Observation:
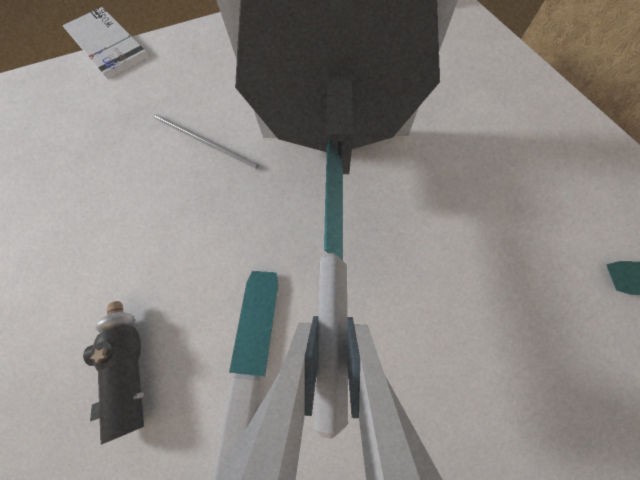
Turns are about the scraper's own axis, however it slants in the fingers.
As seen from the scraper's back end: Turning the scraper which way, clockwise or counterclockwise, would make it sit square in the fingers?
Clockwise

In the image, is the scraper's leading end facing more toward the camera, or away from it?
Away
